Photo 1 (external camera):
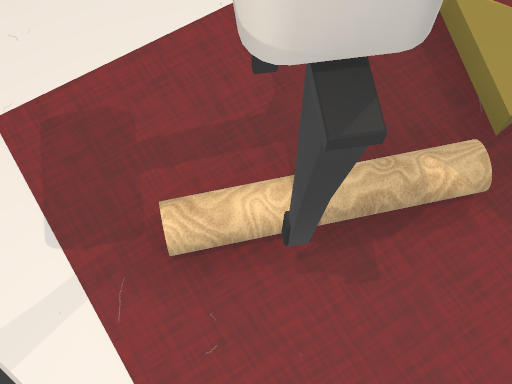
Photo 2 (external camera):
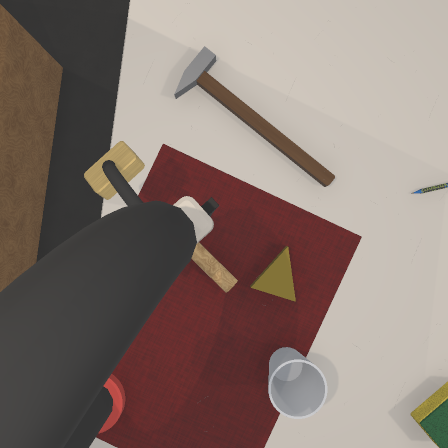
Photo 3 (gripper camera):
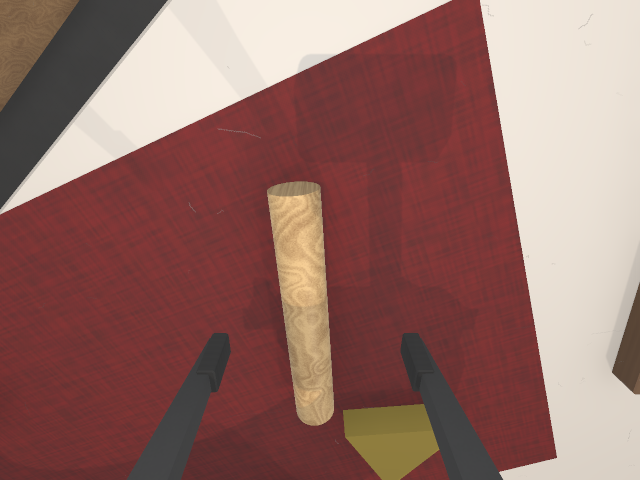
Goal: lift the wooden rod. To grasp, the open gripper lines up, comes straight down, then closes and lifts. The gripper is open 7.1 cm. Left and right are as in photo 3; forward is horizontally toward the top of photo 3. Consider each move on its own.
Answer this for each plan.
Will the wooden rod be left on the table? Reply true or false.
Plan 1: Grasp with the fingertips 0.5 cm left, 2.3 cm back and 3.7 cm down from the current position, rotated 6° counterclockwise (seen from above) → true
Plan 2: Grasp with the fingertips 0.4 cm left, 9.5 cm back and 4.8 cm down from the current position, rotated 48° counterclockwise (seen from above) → true
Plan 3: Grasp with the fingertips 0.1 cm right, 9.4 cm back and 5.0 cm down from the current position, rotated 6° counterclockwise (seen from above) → false
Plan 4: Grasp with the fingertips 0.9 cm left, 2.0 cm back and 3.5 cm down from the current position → true
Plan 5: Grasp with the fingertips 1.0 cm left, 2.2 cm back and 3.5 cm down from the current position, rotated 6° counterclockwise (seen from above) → true
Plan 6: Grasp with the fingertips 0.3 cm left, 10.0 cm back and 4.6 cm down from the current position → false
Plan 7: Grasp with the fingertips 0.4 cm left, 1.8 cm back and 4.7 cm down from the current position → false
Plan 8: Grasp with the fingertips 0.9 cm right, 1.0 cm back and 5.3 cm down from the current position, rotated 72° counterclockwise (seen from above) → true
